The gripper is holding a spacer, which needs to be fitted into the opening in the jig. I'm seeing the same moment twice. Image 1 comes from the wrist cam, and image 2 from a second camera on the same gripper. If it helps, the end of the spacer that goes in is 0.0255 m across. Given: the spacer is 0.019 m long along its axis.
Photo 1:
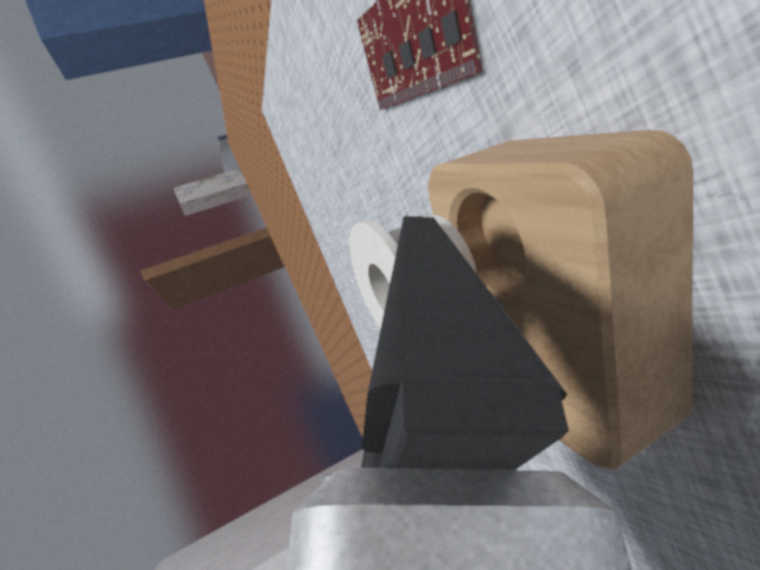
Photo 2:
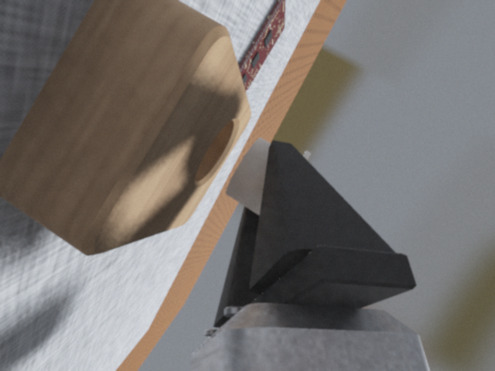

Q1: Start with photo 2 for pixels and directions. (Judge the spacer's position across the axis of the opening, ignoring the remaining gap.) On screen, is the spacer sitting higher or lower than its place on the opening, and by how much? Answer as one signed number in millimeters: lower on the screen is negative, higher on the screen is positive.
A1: +0.9 mm
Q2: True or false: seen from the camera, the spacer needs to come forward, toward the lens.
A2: False
